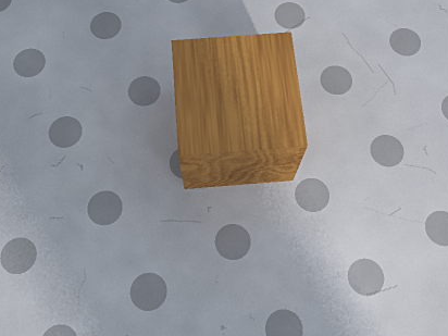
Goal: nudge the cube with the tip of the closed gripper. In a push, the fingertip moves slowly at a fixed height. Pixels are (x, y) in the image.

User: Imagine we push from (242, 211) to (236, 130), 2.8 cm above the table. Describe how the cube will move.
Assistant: It slides along with almost no turn.
